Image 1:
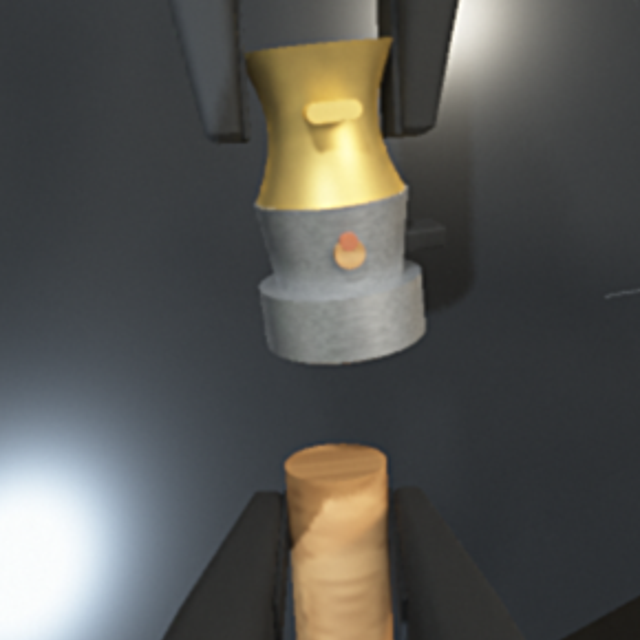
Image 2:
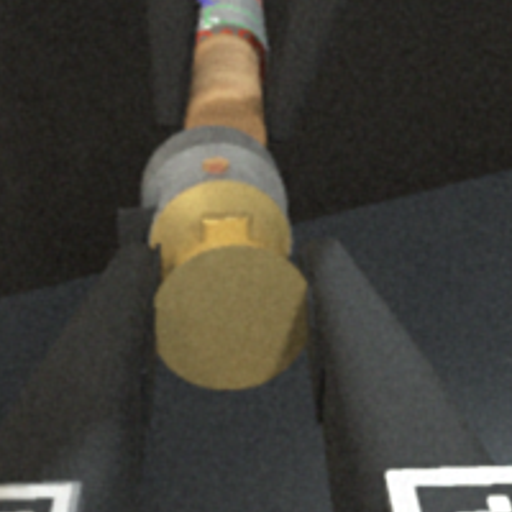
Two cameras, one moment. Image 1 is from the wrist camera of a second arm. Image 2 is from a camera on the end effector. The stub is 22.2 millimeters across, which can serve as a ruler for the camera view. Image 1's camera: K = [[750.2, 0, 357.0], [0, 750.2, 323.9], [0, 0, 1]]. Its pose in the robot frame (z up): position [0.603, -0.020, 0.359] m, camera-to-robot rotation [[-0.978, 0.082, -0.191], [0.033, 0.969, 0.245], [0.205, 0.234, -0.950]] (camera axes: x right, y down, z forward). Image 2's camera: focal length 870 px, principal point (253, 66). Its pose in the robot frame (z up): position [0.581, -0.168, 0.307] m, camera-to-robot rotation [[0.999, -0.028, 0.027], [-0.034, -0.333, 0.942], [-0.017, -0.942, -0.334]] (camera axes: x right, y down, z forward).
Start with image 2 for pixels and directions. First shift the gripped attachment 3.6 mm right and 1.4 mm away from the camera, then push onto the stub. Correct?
No. Swing the gripped attachment's back end 4° left and 7° away from the camera, pivoting on its leading end. Then make that move, and guide it straight on.
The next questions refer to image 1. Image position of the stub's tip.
(335, 461)
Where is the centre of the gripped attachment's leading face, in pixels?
(346, 334)
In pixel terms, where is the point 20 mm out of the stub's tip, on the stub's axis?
(330, 373)
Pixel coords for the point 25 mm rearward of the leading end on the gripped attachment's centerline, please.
(333, 217)
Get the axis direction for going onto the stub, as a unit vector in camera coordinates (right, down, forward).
[0.04, 0.98, 0.19]
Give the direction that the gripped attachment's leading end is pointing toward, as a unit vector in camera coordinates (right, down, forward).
[0.10, 0.94, 0.32]
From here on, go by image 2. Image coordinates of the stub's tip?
(225, 139)
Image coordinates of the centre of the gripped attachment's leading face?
(211, 189)
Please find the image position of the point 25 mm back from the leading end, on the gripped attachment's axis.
(219, 236)
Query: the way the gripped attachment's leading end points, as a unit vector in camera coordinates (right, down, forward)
[-0.12, -0.27, 0.96]
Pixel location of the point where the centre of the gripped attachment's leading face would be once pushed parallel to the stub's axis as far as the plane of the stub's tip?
(212, 135)
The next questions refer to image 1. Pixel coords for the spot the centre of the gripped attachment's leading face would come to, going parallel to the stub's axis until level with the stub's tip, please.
(352, 462)
